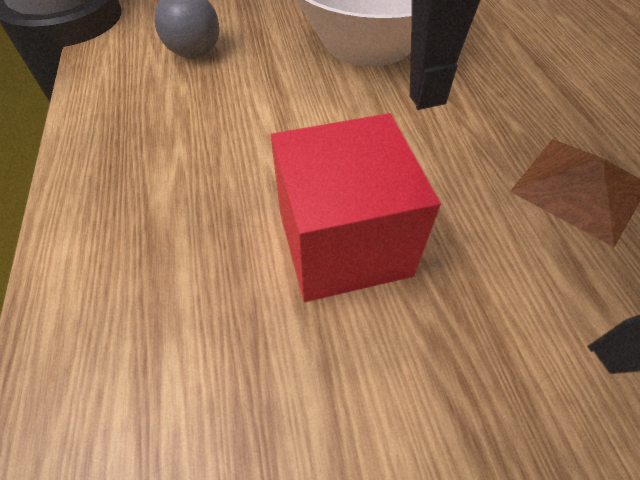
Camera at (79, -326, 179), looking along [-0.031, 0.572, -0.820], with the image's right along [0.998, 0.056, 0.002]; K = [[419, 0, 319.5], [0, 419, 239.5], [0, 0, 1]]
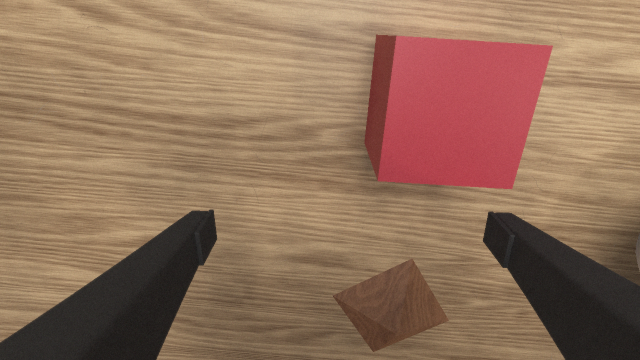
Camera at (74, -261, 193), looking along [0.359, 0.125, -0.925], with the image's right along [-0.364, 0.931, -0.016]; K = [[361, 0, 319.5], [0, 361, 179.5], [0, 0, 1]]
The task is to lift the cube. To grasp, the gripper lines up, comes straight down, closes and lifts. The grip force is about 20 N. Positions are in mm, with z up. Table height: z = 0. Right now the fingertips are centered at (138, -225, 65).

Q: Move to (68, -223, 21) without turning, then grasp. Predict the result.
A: It's held firmly, and lifts cleanly.

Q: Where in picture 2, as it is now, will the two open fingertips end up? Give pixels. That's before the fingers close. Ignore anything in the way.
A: (287, 50) and (531, 50)

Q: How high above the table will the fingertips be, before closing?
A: 21 mm
